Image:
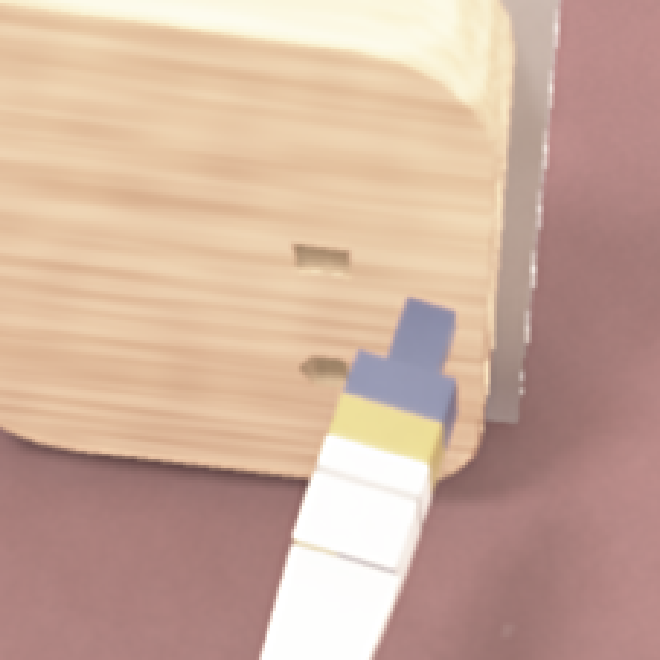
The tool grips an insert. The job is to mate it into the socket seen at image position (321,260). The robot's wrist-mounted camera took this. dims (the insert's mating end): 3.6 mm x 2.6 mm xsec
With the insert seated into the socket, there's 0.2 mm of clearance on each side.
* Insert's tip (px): [433, 310]
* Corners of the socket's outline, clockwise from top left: [293, 244], [349, 251], [350, 277], [295, 270]
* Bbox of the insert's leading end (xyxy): [407, 295, 458, 325]
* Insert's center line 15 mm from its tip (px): [366, 509]
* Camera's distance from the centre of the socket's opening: 15.6 cm
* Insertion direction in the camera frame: [0.07, -0.92, 0.39]
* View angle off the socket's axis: 54 degrees
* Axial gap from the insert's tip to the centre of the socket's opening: 0.0063 m
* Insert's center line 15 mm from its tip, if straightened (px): [407, 498]
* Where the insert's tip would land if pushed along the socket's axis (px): [443, 236]
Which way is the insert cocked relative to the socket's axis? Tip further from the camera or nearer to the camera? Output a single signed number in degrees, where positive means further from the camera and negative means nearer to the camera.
-14
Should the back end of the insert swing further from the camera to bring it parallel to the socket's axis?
No
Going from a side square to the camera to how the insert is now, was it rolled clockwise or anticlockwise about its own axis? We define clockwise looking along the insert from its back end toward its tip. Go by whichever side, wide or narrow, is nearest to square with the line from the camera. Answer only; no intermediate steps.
Anticlockwise
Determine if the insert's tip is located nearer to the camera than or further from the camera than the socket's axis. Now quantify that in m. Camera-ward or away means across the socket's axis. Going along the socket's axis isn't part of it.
0.0054 m nearer
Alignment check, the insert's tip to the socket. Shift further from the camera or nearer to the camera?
Further
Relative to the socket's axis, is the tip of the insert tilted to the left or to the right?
Right
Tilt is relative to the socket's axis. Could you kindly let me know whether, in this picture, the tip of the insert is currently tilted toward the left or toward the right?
The tip is tilted toward the right.
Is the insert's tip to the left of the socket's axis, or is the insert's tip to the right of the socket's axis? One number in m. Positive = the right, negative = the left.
0.0082
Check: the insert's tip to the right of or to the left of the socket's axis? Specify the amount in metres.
0.0082 m right
